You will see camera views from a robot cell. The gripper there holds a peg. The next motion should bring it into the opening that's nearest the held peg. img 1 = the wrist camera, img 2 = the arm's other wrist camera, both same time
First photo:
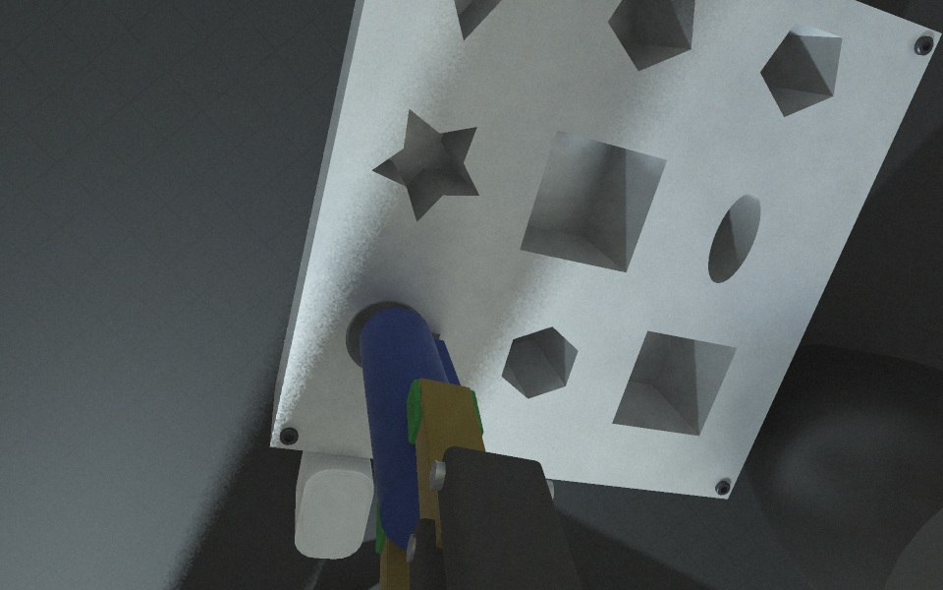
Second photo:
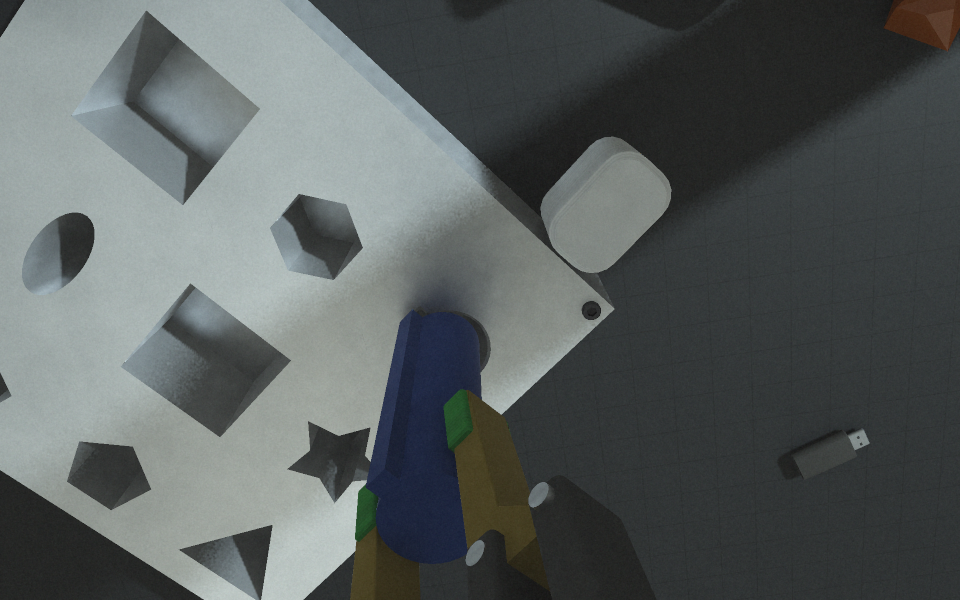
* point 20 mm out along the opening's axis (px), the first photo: (393, 365)
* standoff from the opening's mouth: 1.7 mm
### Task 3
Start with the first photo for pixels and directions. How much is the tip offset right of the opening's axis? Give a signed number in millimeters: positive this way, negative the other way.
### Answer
2.7
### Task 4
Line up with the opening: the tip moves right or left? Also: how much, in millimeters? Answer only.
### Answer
left, 2.7 mm
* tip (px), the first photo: (395, 341)
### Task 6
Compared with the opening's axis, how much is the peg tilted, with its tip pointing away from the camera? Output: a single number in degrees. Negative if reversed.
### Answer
0
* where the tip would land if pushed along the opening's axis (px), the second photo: (443, 343)
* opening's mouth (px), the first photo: (386, 338)
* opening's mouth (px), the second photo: (449, 348)
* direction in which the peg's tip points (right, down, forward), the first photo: [-0.20, -0.36, 0.91]
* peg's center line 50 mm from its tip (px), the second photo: (437, 426)
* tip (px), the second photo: (442, 345)
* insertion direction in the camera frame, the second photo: [-0.01, -0.36, 0.93]
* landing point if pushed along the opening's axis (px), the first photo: (395, 338)
